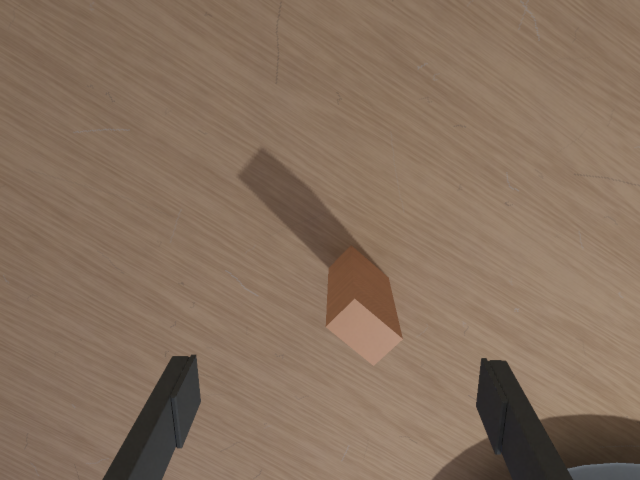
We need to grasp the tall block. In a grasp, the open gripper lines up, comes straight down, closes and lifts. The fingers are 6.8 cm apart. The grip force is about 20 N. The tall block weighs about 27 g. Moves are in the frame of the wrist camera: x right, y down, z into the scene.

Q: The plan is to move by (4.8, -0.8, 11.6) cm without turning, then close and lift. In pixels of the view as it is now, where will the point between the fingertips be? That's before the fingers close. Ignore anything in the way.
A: (431, 295)

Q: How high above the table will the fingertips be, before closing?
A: 2.9 cm

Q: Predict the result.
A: A finger hits the tall block on the way in.

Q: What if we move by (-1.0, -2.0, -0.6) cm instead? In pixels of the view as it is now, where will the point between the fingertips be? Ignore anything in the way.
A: (293, 302)

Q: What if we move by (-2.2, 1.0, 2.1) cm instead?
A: (256, 395)

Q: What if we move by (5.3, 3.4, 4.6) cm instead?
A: (492, 442)

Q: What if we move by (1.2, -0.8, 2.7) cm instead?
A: (375, 328)

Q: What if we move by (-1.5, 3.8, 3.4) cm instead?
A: (283, 474)
